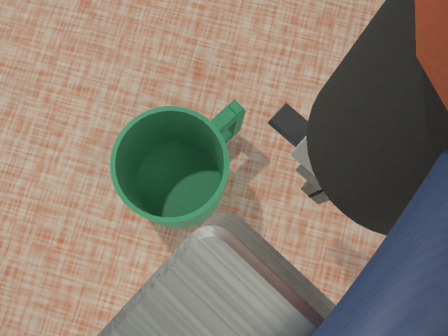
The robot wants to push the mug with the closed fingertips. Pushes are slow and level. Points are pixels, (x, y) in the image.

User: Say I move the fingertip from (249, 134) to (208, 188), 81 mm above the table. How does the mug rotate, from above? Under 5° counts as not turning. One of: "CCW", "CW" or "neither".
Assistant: CW
